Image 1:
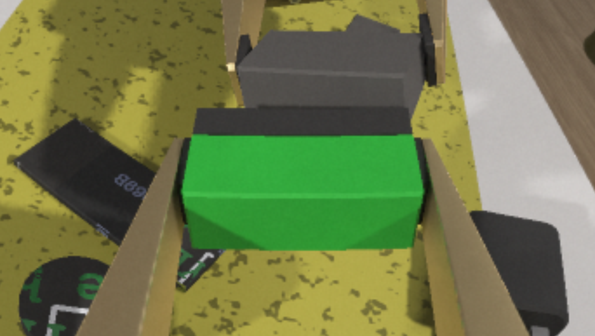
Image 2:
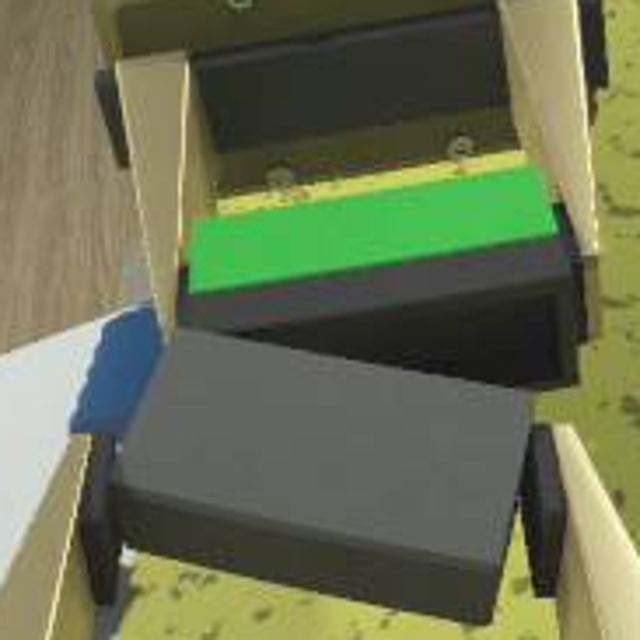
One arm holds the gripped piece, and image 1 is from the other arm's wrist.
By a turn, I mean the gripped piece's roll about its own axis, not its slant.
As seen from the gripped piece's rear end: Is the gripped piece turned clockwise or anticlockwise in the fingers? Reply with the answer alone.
Anticlockwise
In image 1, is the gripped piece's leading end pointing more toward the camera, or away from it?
Toward
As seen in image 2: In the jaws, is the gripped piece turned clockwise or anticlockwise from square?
Anticlockwise
